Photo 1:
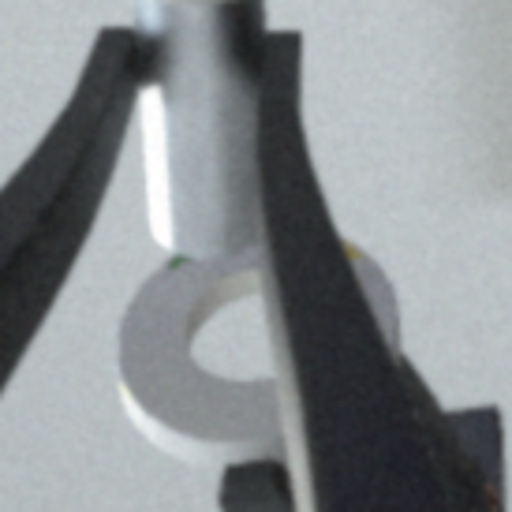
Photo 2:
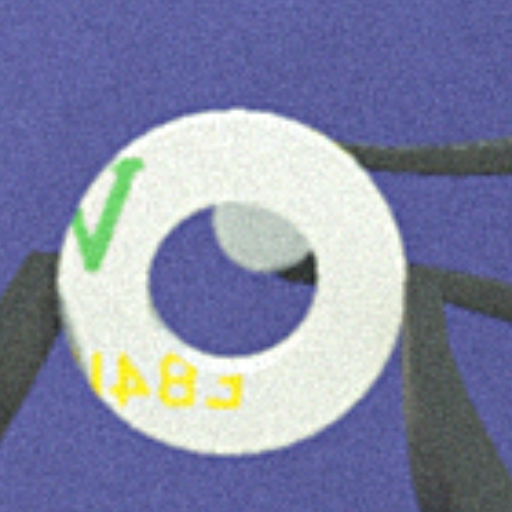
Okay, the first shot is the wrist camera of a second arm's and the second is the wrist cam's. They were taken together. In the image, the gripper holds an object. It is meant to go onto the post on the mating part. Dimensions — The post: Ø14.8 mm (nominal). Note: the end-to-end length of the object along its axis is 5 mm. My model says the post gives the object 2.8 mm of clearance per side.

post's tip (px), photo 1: (210, 213)
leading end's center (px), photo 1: (256, 321)
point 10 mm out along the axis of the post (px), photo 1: (213, 265)
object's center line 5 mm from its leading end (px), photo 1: (261, 347)
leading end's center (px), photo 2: (234, 276)
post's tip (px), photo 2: (266, 218)
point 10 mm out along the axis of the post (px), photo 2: (261, 224)
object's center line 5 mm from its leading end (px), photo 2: (234, 288)
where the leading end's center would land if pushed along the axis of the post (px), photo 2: (251, 256)
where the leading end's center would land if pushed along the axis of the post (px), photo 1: (254, 205)
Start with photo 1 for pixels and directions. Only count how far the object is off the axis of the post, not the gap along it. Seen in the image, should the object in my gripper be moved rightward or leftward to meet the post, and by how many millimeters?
Leftward, 5.6 mm
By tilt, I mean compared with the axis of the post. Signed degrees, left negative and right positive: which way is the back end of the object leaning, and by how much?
+7°
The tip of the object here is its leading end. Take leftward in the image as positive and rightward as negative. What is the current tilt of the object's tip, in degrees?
7°
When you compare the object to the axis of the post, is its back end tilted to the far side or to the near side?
near side
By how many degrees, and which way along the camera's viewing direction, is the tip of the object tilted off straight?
8° away from the camera
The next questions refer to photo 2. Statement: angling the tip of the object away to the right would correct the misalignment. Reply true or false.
true
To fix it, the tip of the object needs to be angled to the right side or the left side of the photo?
It needs to be angled to the right side.
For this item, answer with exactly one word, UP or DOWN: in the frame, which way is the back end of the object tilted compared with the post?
DOWN
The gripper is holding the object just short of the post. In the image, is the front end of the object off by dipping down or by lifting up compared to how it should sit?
up
